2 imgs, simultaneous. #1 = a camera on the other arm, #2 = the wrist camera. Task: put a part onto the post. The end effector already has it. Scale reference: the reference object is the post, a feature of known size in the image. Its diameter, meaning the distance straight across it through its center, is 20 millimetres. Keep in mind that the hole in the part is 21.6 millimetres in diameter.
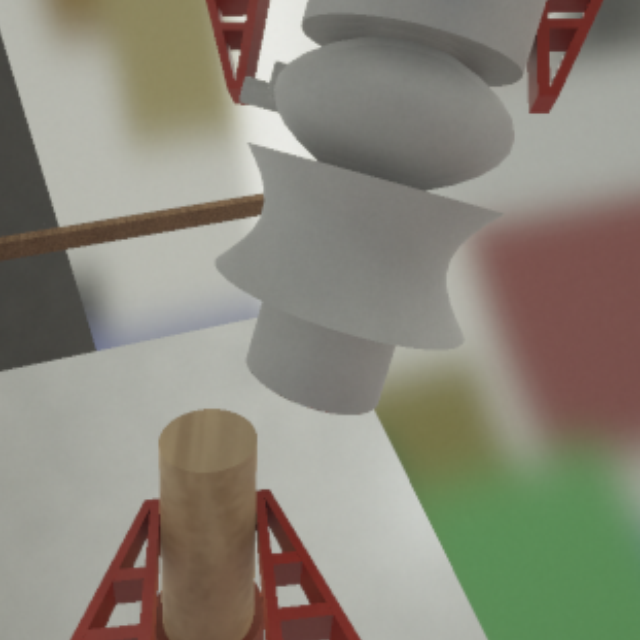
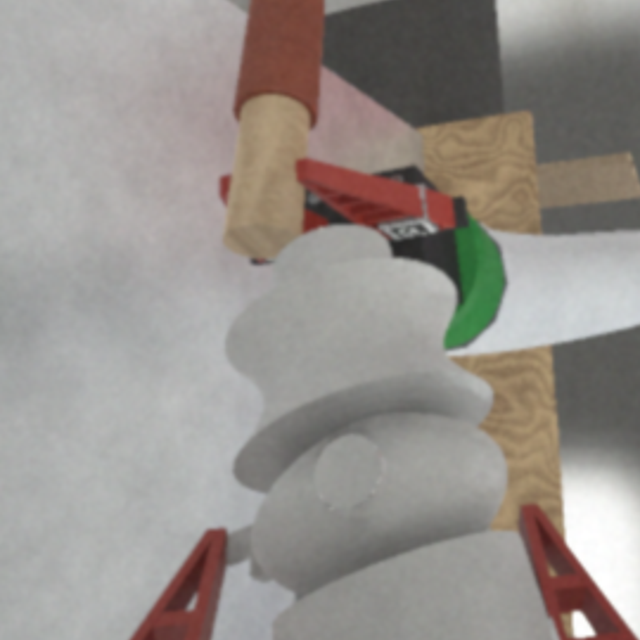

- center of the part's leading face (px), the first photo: (311, 378)
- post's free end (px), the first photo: (208, 437)
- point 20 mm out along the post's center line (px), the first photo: (208, 347)
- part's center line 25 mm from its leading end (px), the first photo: (344, 264)
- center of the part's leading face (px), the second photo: (332, 261)
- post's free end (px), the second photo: (262, 242)
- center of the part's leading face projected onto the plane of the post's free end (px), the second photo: (333, 222)
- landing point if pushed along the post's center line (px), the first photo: (309, 424)

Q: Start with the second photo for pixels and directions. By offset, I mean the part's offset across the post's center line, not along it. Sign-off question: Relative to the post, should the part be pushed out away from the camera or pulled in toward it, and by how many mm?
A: Out away from the camera, 12 mm

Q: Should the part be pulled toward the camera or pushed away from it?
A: pushed

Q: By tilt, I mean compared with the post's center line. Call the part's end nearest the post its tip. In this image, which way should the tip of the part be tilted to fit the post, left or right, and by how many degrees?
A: Right, 11 degrees

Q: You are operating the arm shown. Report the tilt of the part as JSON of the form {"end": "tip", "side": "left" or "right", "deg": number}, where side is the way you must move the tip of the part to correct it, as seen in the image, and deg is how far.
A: {"end": "tip", "side": "right", "deg": 11}

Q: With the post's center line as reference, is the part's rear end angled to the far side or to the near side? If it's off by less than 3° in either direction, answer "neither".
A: near side

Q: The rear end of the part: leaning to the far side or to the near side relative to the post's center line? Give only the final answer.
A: near side

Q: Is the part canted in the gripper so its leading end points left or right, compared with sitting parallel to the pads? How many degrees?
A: 12° left

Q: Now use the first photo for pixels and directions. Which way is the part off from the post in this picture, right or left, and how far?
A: Right, 21 mm

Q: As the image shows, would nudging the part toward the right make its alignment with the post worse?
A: Yes

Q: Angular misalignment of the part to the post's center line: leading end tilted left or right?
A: left

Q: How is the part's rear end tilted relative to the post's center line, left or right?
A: right
